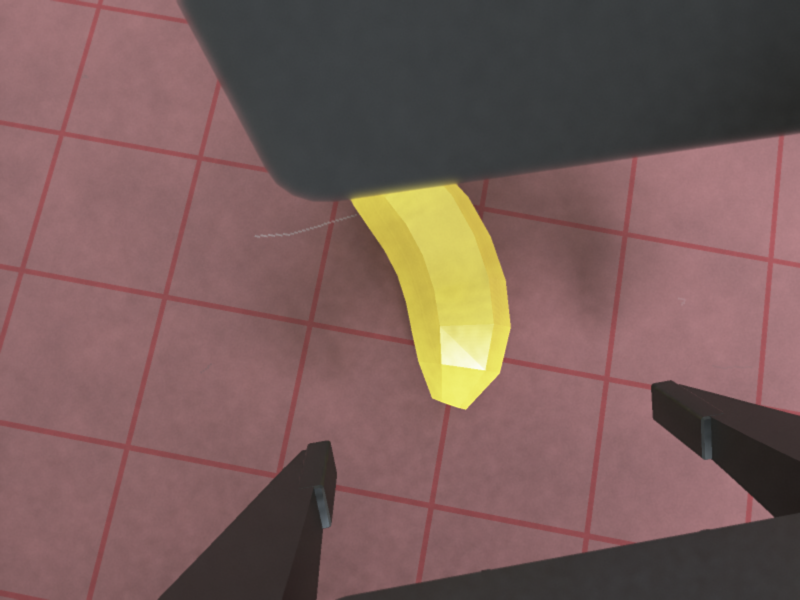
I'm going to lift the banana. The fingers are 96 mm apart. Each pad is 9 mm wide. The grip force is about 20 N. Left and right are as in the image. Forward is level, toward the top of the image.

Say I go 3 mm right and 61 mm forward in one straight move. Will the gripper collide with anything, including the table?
No.
